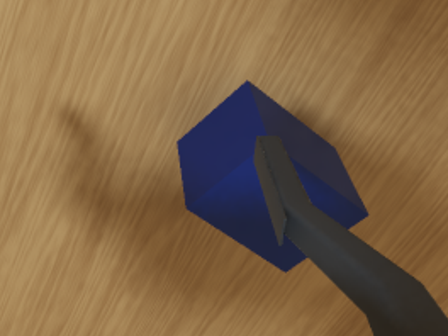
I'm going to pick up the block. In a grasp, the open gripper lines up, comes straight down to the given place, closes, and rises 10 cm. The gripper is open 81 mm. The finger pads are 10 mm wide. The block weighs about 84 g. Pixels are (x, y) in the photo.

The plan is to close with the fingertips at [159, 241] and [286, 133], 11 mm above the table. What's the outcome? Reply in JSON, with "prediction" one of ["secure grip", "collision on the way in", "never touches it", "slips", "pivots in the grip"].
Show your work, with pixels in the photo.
Way in: a finger hits the block at [297, 174].
Answer: {"prediction": "collision on the way in"}
